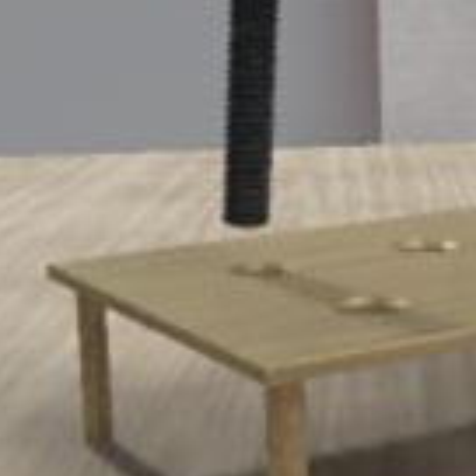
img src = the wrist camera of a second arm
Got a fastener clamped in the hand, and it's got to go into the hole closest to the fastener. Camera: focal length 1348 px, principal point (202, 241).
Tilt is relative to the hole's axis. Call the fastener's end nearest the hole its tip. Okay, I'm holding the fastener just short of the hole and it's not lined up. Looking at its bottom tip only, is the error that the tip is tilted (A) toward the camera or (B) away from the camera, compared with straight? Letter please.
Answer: B

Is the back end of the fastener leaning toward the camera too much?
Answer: Yes

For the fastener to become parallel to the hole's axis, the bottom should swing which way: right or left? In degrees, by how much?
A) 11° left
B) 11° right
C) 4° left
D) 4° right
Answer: D

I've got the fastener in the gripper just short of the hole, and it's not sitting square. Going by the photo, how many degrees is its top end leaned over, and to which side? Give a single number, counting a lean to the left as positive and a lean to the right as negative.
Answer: -4°

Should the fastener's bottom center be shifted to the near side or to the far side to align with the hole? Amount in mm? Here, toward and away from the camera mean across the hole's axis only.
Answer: Can't tell exactly from this view: somewhere between 8.0 mm to the near side and 4.0 mm to the far side. I'd look again from closer, or from another side.

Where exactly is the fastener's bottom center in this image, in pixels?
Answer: (245, 221)

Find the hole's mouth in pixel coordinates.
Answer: (262, 269)

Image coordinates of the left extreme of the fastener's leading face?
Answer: (221, 220)

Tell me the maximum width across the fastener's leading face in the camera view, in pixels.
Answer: 48 px

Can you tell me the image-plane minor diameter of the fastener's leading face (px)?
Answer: 16 px

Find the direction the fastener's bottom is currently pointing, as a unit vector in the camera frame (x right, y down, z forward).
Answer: [-0.02, 0.94, 0.35]

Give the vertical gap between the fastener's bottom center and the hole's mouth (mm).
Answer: 7.4 mm

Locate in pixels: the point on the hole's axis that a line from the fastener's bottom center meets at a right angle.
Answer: (261, 223)

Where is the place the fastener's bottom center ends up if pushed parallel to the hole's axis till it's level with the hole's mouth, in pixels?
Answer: (247, 267)
